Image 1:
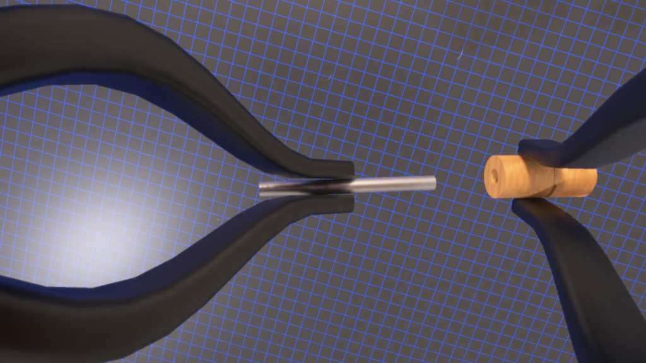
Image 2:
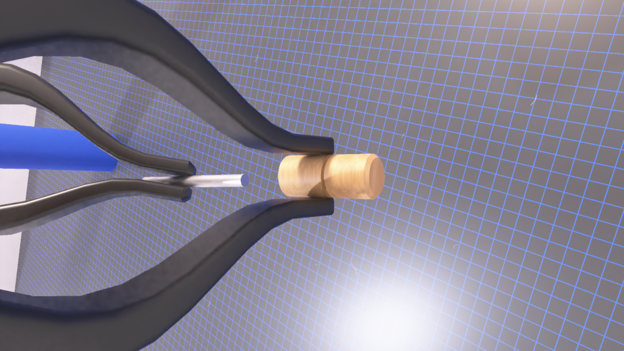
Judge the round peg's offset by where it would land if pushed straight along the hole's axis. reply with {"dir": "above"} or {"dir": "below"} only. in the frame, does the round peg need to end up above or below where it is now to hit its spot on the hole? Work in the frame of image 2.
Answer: {"dir": "above"}
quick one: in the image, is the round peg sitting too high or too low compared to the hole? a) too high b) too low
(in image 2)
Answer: b
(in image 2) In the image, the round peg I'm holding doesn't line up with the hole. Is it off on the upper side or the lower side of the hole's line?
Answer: lower
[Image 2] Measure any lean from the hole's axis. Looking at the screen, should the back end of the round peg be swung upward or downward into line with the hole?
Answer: upward
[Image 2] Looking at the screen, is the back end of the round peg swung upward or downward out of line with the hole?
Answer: downward
